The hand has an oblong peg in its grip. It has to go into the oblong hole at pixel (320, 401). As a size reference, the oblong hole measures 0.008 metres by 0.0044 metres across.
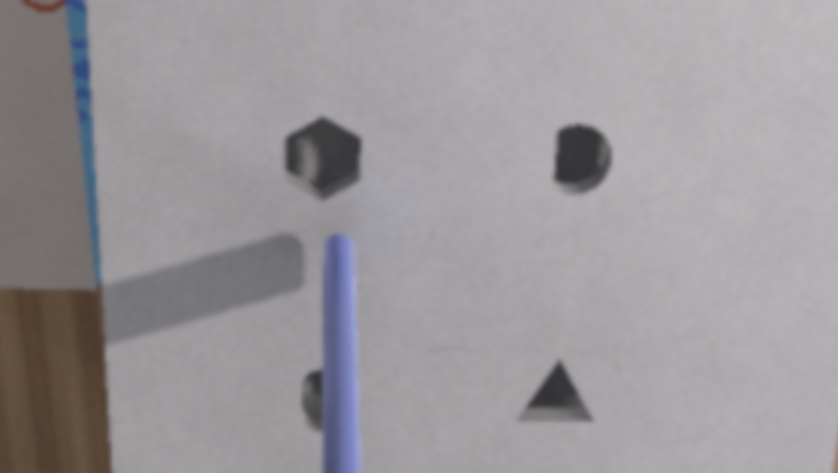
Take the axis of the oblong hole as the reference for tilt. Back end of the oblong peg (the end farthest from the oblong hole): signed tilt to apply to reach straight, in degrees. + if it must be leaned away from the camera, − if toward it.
-2°
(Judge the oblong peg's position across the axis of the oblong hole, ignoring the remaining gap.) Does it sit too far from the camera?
No.
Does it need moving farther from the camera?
Yes.
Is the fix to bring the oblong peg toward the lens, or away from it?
Away from the lens, 18.3 mm.
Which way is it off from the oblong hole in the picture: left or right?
Right
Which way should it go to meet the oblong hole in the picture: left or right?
Left
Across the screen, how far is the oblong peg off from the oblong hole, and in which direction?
3.0 mm to the right
